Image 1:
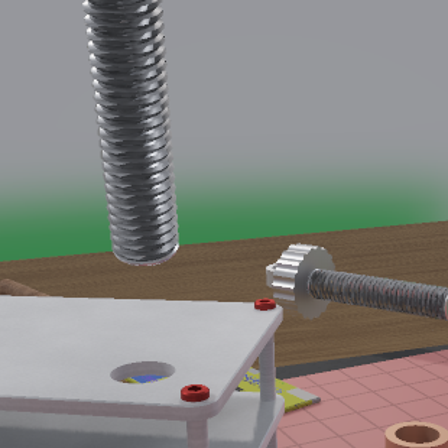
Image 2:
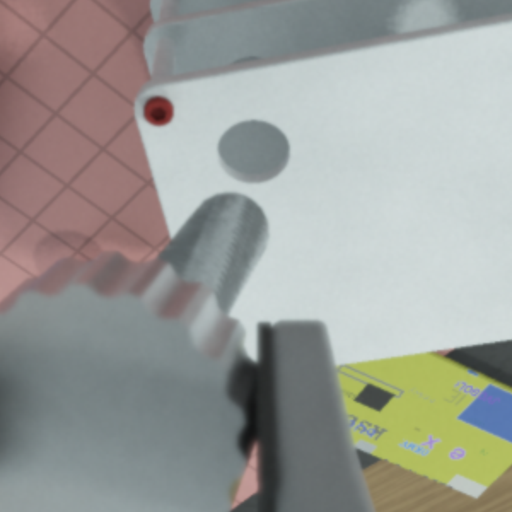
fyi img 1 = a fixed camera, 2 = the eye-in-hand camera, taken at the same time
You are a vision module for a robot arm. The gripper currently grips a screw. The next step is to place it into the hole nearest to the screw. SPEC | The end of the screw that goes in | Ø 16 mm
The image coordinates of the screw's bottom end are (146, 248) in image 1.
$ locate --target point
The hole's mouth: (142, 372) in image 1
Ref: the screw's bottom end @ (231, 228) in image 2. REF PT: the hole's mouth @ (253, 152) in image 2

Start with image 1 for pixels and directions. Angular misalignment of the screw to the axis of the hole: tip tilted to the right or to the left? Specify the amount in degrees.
Right, 1°
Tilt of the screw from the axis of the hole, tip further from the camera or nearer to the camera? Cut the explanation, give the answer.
Further
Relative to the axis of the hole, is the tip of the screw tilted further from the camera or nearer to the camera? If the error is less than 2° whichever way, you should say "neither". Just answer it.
Further
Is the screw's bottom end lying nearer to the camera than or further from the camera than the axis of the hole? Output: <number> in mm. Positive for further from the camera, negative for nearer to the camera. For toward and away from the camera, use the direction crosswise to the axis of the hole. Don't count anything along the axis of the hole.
-4.0
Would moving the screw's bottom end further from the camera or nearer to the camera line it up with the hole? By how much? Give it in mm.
Further, 4.0 mm
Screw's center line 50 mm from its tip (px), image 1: (126, 39)
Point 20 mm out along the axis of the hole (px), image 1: (136, 295)
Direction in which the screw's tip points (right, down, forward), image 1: [-0.01, 0.77, 0.64]
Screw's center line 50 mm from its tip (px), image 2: (172, 315)
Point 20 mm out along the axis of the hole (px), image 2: (254, 202)
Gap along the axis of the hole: 32.1 mm
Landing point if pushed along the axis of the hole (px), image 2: (232, 145)
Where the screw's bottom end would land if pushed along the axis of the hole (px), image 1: (155, 376)
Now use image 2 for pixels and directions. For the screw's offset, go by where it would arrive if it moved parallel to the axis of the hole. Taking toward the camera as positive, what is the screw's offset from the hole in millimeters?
1.8 mm
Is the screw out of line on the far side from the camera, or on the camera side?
On the camera side, 1.8 mm.
